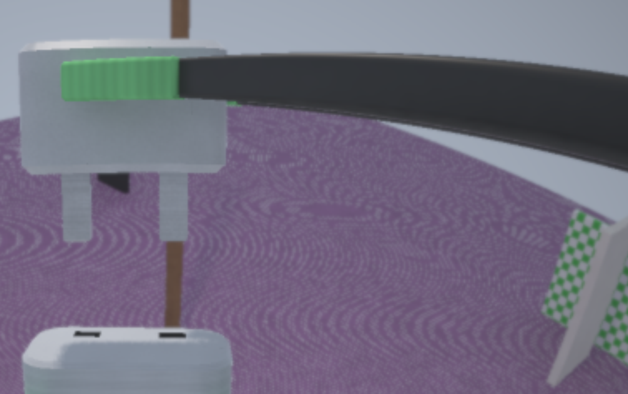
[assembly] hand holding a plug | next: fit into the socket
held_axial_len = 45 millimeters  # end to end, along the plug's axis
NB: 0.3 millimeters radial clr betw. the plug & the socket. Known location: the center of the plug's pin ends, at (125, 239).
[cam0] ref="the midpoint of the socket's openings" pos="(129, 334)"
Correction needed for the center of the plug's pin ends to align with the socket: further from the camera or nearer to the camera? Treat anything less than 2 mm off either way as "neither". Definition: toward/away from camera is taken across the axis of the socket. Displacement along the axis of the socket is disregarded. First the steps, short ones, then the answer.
Leading end at (125, 239), socket at (129, 334)
Gap along the axis ≈ 26.7 mm
Pushed straight in, it lands at (126, 348)
Its miss has a component of 13.5 px nearer to the camera
Scale that way ≈ 1.29 px/mm
Offset = 13.5 / 1.29 = 10.5 mm
So: further
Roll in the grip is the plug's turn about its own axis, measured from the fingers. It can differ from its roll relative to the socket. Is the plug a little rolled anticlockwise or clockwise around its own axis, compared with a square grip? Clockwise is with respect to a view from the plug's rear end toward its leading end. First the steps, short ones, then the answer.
Across its leading end, its midline runs from (64, 240) to (186, 240)
Square in the fingers, that would run from (71, 236) to (183, 244)
So it's rolled about 23° anticlockwise
So: anticlockwise
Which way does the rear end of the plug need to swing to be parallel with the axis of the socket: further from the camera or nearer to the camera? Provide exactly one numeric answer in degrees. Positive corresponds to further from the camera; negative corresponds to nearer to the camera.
0
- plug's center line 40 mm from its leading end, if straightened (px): (123, 67)
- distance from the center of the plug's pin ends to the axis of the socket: 10.5 mm
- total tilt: 0 degrees
